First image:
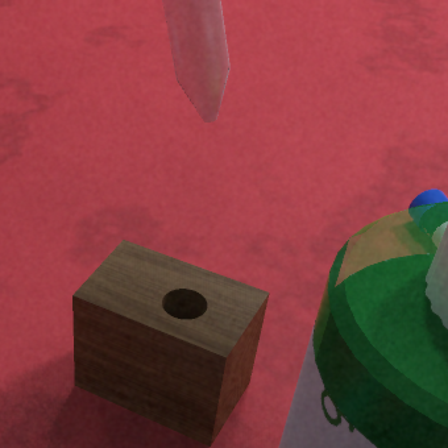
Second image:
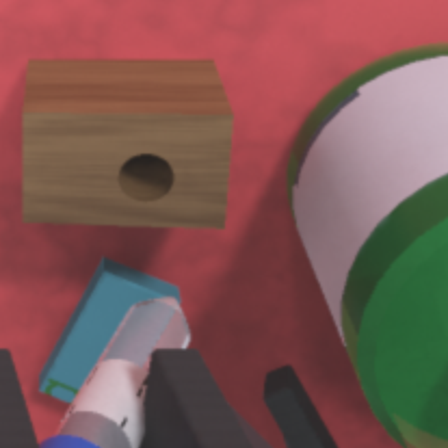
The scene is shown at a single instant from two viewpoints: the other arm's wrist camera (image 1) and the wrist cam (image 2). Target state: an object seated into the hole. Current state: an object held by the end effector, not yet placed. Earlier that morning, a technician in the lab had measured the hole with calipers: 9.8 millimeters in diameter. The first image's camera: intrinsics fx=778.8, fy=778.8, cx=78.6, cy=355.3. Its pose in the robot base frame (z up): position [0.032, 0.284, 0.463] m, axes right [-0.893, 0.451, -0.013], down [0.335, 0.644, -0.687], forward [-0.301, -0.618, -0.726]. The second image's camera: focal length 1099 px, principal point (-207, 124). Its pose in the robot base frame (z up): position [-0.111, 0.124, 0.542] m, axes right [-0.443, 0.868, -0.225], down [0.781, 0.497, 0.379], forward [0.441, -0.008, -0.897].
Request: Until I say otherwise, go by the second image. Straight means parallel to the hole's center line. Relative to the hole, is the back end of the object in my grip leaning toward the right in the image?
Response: No
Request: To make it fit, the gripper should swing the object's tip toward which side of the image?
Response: Left
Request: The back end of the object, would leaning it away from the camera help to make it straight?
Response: Yes
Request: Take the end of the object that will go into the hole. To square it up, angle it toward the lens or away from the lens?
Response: Toward the lens
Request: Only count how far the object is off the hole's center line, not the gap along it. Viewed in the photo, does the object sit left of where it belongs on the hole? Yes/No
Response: No
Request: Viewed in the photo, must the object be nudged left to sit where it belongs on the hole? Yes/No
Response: Yes
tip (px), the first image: (210, 119)
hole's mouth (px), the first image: (184, 303)
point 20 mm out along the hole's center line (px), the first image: (193, 229)
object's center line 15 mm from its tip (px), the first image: (196, 31)
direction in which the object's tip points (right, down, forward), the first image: [0.25, 0.80, 0.55]
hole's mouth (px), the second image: (146, 177)
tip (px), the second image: (170, 303)
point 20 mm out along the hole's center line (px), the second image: (153, 228)
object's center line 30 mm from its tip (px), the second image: (113, 408)
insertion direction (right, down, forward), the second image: [0.23, -0.38, 0.90]
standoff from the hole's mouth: 44.0 mm
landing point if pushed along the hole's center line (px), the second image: (150, 178)
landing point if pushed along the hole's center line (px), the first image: (188, 305)
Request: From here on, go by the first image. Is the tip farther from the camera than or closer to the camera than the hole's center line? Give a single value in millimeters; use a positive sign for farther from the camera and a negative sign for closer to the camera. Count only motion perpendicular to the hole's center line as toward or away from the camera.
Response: -0.4
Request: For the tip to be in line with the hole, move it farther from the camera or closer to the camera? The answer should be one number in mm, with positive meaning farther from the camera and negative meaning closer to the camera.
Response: 0.4
